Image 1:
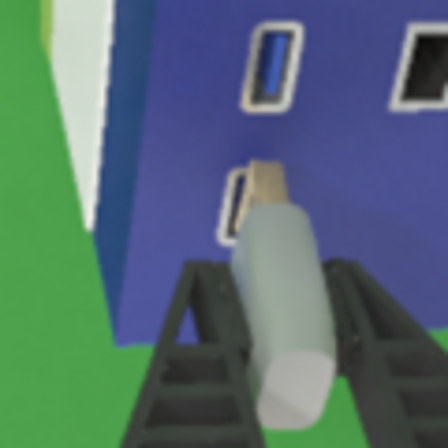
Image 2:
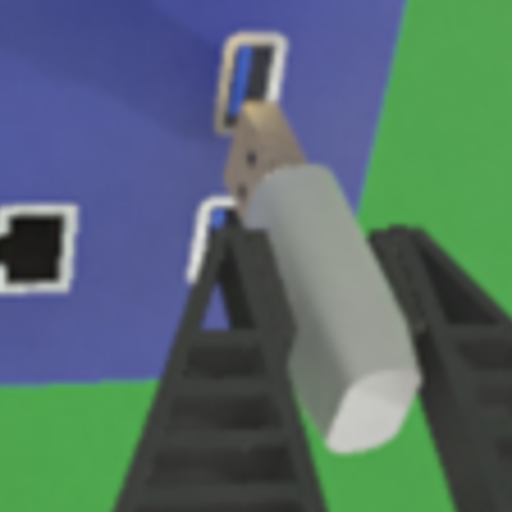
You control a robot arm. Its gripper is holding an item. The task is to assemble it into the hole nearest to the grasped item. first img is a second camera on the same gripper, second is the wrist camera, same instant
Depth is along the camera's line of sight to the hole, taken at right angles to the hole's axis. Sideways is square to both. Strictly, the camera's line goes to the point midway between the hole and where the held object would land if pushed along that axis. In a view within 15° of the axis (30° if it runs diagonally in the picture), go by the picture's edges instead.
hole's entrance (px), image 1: [246, 206]
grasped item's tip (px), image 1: [258, 195]
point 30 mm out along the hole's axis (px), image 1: [295, 353]
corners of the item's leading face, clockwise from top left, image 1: [250, 159], [281, 162], [265, 229], [235, 227]
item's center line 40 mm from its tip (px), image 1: [294, 391]
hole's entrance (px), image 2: [249, 86]
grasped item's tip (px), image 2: [248, 139]
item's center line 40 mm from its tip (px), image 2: [373, 411]
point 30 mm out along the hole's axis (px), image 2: [310, 266]
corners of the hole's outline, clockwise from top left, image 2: [235, 43], [277, 42], [262, 127], [222, 128]
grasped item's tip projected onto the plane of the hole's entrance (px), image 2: [242, 120]
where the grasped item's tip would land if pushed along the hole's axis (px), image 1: [252, 179]
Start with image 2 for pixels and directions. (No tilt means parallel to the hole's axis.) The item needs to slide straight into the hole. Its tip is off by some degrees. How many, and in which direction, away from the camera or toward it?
6 degrees, toward the camera.
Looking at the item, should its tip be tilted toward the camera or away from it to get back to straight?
away
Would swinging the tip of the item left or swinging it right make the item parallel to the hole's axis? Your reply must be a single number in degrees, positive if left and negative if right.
-5
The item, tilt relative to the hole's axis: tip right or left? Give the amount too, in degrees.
left, 5°
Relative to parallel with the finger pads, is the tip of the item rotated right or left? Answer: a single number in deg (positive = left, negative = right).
8
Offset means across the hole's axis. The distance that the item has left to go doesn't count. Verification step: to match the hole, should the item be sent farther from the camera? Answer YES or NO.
NO
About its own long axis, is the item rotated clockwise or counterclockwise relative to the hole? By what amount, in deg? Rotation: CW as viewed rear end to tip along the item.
clockwise, 3°
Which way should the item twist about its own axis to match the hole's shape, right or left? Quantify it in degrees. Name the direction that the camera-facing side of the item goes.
left, 3°
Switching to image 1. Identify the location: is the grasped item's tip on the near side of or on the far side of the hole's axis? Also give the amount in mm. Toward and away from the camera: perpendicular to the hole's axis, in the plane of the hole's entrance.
near side, 4.6 mm
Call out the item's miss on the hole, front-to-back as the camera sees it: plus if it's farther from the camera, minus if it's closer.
-4.6 mm
